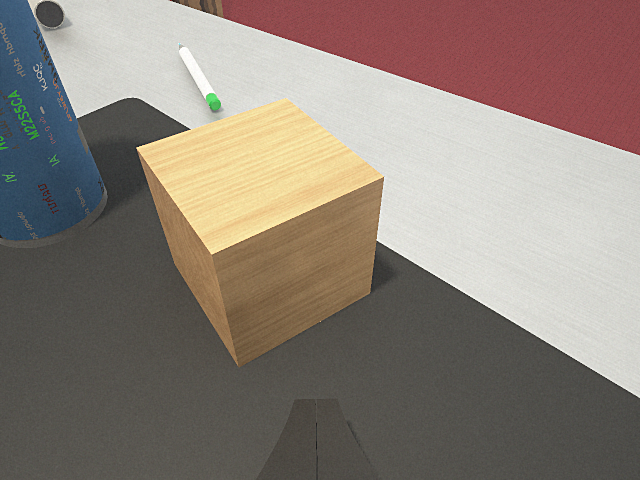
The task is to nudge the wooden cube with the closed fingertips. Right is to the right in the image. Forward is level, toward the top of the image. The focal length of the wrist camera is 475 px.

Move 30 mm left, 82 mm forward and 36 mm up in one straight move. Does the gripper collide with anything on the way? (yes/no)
yes
